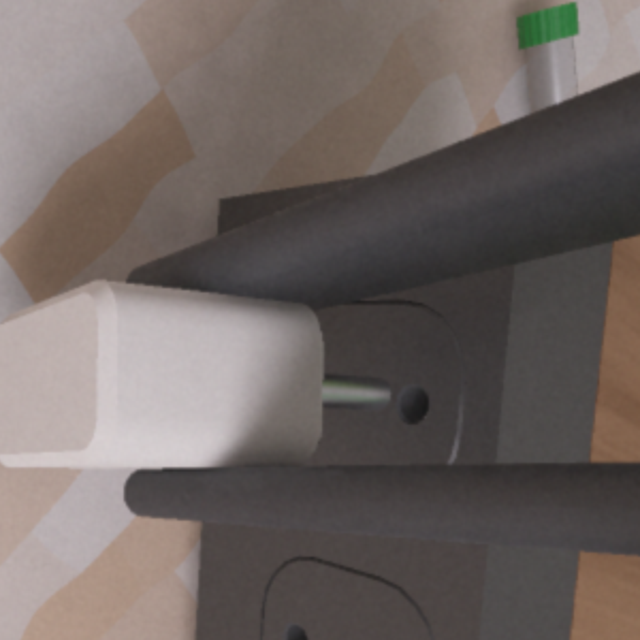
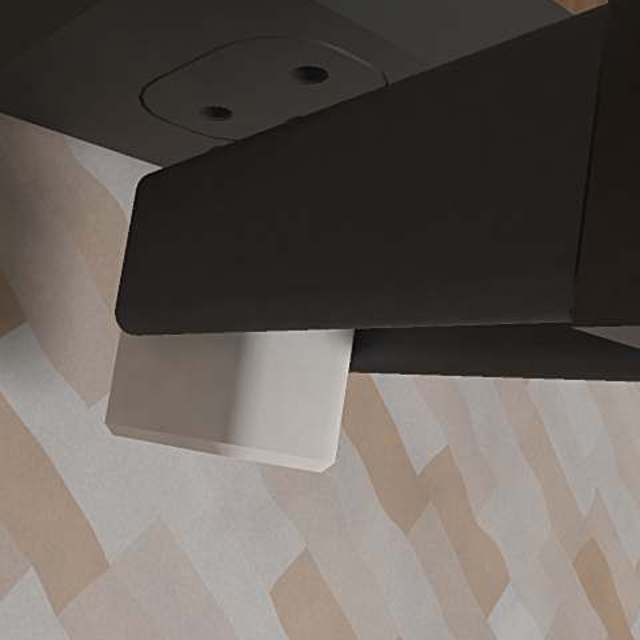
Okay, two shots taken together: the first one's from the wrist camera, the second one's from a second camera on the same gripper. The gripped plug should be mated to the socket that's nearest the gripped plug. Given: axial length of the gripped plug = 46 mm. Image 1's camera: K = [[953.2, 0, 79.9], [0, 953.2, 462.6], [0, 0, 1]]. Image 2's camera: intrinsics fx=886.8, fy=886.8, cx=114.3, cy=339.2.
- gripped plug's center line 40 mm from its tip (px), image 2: (215, 410)
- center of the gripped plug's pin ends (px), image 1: (332, 399)
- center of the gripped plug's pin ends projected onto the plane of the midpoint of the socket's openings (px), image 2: (262, 93)
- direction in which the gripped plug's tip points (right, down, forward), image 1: [0.89, 0.02, 0.45]

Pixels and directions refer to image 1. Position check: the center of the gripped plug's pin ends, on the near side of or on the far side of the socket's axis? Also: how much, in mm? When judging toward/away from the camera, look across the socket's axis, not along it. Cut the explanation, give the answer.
near side, 1 mm
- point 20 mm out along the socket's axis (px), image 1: (255, 399)

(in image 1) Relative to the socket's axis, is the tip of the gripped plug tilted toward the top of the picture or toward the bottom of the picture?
down

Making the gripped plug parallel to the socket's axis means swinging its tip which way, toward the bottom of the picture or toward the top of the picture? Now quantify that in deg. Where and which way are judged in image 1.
up, 3°
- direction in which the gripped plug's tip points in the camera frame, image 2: [0.17, -0.98, 0.10]
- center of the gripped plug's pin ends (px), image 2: (260, 136)

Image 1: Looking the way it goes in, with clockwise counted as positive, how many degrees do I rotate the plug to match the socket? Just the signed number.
+8

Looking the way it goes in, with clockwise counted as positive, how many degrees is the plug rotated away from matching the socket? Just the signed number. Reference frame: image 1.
-8
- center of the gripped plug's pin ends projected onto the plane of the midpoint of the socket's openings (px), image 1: (364, 399)
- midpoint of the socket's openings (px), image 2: (258, 95)

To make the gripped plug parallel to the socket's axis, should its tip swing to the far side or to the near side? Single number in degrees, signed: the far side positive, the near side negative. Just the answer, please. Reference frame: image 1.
5
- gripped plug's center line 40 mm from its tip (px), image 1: (79, 384)
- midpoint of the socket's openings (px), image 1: (359, 399)

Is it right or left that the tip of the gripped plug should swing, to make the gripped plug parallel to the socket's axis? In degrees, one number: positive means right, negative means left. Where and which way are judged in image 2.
-5

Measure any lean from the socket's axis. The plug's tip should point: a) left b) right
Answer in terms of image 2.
a
